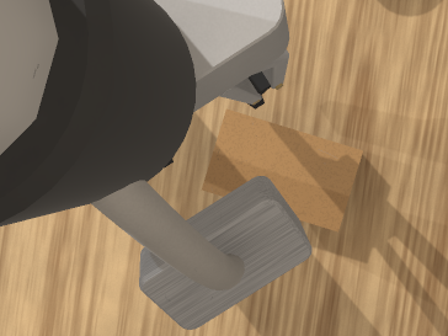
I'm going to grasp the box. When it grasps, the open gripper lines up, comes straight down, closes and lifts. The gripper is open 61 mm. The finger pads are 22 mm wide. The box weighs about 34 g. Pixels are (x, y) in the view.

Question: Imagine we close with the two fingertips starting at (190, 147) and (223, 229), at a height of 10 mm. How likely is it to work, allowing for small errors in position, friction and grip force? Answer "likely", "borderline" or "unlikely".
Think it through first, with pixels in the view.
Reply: Way in: clear.
The fingers overlap it by 15 mm from their tips.
They meet a corner or a slope.
That's too steep for friction to hold.
Answer: unlikely
